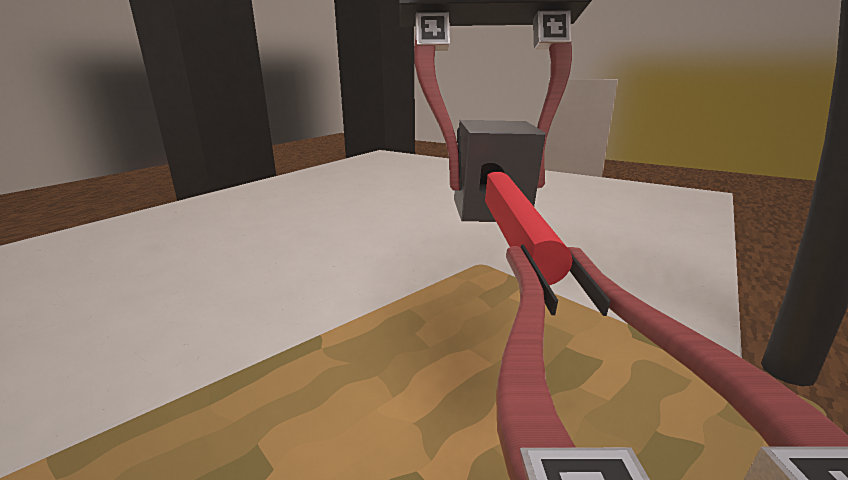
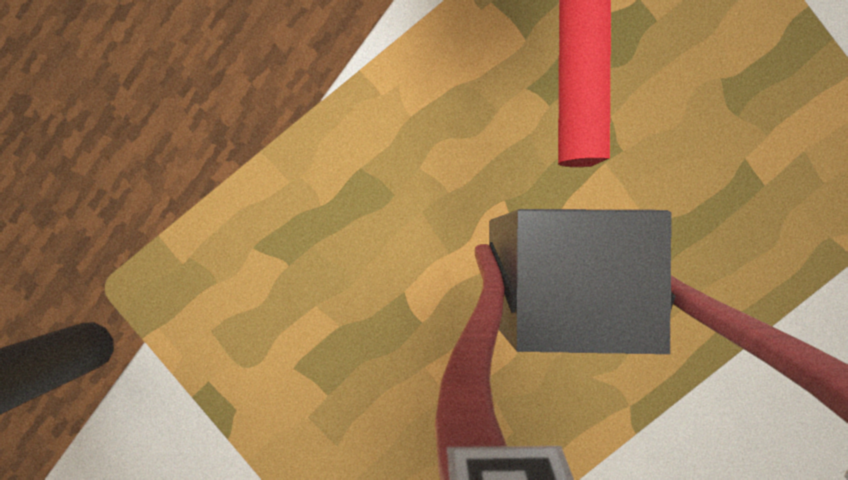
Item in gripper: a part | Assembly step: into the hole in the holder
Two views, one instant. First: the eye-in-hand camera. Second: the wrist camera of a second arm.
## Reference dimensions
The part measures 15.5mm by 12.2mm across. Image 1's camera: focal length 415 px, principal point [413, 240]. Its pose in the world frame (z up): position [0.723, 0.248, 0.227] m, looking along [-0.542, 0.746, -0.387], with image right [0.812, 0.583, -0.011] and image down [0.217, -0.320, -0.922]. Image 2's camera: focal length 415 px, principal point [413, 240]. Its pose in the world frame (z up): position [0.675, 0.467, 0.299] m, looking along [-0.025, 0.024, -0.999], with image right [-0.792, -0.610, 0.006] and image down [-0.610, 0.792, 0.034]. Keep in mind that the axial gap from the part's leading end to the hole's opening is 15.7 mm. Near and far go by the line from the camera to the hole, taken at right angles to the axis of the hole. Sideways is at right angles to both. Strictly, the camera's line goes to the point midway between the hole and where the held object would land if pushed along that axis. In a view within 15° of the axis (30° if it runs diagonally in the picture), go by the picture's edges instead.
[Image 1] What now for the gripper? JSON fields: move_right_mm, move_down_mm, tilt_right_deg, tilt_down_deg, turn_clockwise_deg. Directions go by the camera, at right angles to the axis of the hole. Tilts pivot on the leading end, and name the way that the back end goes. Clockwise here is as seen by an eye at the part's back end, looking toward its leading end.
{"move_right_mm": 0.0, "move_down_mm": 0.0, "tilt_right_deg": 0, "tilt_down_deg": 0, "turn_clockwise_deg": 0}
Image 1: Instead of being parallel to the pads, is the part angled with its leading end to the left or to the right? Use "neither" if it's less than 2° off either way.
neither
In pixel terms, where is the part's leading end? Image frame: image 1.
[495, 188]
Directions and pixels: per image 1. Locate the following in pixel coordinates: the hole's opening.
[489, 178]
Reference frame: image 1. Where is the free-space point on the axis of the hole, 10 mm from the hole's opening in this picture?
[493, 184]
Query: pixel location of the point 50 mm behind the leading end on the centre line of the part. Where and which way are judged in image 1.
[525, 232]
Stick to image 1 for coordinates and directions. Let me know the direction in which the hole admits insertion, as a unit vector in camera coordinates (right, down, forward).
[-0.02, -0.42, 0.91]
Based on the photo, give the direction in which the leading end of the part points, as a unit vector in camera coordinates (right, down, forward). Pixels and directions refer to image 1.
[-0.02, -0.42, 0.91]
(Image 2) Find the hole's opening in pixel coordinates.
[585, 215]
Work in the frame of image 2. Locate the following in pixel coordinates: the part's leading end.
[585, 162]
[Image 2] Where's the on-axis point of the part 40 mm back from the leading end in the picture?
[586, 28]
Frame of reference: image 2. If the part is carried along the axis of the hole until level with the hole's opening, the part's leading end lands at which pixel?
[585, 215]
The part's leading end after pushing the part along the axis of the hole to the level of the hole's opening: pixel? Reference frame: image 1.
[489, 178]
